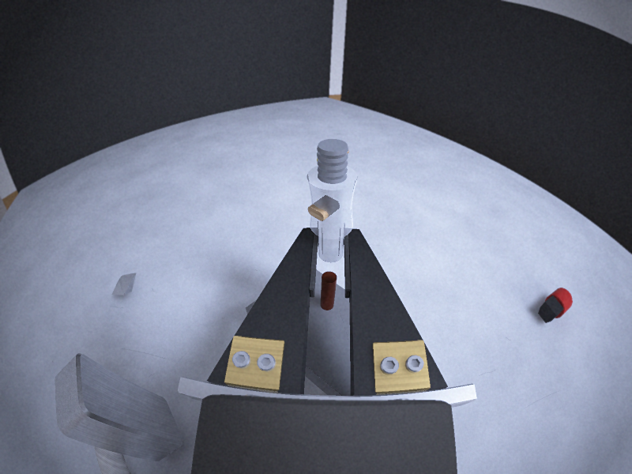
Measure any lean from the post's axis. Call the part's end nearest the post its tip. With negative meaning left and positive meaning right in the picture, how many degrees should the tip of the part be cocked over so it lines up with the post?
-2°
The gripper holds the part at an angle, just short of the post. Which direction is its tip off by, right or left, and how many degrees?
Right, 2 degrees
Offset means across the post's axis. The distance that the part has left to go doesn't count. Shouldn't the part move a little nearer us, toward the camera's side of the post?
Yes
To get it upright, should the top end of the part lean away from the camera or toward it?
away
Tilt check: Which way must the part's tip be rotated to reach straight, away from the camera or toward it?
The tip must be rotated 6° toward the camera.
